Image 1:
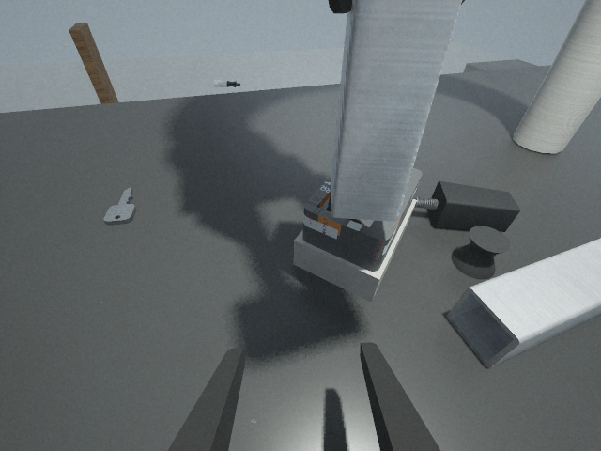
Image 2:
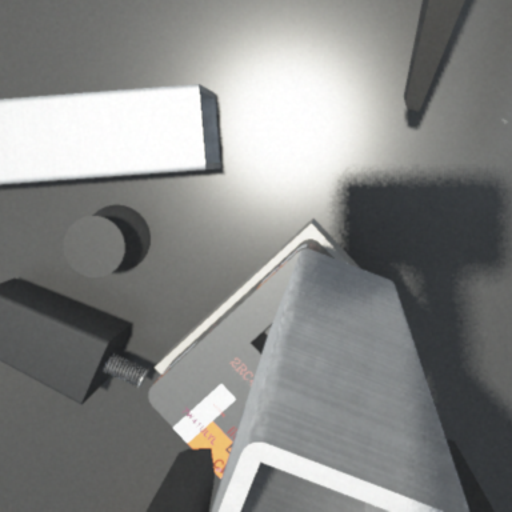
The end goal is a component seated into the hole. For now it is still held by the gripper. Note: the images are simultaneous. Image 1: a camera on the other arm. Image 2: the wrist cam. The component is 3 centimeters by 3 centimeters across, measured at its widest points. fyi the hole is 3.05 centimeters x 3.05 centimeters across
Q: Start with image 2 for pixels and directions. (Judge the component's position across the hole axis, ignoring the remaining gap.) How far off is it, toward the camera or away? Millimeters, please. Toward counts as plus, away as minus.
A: +15.4 mm

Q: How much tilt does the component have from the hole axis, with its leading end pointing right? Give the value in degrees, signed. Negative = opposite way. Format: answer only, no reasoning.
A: 0

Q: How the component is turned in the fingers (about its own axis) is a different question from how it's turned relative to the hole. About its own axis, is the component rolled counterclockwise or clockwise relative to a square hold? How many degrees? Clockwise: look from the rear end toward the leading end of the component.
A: clockwise, 24 degrees

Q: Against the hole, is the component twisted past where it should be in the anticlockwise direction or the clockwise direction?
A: anticlockwise

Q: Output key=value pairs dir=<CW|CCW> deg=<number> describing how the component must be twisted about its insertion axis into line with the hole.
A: dir=CW deg=26

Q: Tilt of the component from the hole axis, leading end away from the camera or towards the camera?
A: towards

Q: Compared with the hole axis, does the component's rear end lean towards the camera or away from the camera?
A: away
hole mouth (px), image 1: (353, 201)
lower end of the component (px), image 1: (361, 200)
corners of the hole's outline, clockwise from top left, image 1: (340, 179), (388, 196), (369, 227), (316, 206)
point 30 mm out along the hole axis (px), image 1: (363, 153)
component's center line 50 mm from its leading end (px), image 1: (381, 90)
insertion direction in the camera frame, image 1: [-0.03, 0.73, 0.68]
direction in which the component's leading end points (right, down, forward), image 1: [-0.02, 0.78, 0.63]
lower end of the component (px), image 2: (331, 310)
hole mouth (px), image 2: (316, 345)
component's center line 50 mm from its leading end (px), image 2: (328, 387)
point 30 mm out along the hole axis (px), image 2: (313, 381)
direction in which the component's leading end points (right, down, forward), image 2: [0.04, -0.13, 0.99]
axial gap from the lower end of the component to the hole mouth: 13.4 mm
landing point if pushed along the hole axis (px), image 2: (331, 299)
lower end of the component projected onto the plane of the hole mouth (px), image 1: (357, 220)
